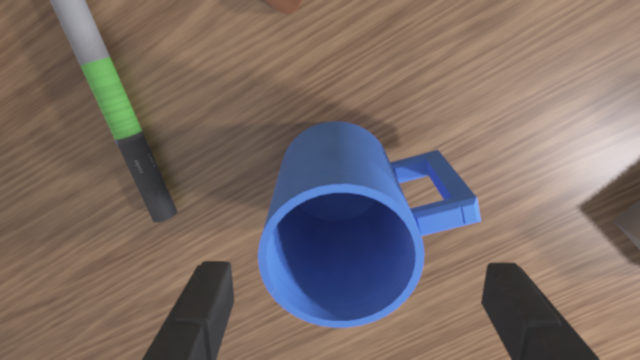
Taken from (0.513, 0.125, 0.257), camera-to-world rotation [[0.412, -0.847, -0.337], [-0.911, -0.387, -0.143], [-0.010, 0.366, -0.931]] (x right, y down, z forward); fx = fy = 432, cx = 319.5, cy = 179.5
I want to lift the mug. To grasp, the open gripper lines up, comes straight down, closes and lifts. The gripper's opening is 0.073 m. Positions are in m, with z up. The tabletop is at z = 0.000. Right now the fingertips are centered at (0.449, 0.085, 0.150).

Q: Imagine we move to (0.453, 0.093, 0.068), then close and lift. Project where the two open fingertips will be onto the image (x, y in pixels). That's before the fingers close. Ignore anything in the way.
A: (254, 166) and (412, 166)

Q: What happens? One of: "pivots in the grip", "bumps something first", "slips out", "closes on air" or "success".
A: slips out

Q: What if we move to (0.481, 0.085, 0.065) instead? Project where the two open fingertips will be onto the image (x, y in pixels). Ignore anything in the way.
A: (294, 118) and (456, 118)
